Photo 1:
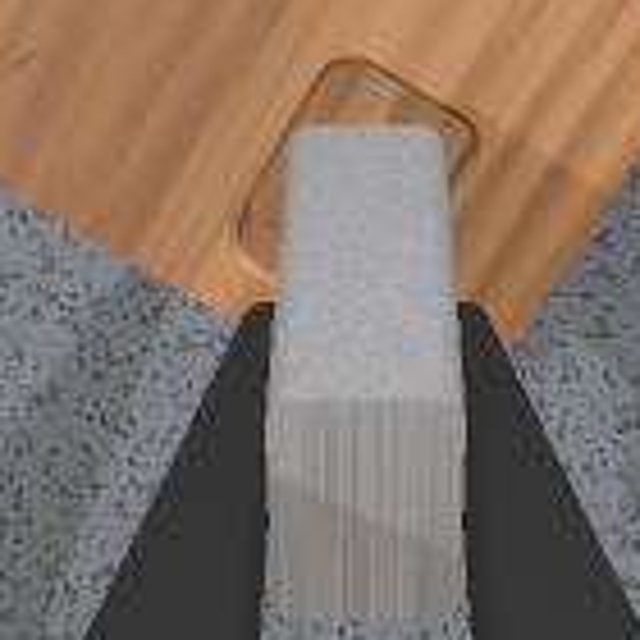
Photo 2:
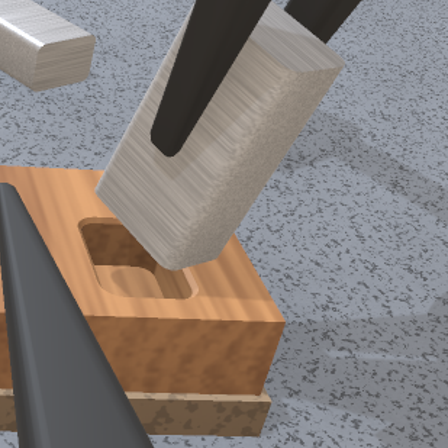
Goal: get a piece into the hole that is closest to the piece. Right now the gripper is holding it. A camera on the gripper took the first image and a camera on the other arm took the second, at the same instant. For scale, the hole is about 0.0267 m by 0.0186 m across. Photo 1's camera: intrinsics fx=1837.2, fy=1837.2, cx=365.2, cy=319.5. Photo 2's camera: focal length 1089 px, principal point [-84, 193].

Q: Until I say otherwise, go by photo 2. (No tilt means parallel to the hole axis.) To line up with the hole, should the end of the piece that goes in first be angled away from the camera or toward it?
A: toward
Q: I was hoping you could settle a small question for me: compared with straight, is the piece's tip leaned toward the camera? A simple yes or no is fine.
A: No
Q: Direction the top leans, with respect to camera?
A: Toward the camera.
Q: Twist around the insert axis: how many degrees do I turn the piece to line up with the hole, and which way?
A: 29°, clockwise
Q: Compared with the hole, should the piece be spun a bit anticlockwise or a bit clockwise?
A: clockwise
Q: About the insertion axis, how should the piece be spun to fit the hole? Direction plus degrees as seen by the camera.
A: CW 29°
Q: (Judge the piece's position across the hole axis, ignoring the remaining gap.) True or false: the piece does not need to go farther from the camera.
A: True
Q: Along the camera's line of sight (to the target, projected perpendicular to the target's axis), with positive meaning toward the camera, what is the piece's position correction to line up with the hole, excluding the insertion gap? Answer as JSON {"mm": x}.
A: {"mm": 1}
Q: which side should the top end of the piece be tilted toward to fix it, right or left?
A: left
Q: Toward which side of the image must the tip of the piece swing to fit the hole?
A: Right
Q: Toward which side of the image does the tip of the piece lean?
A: Left
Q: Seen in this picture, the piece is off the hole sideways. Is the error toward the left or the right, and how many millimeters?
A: Toward the right, 2 mm
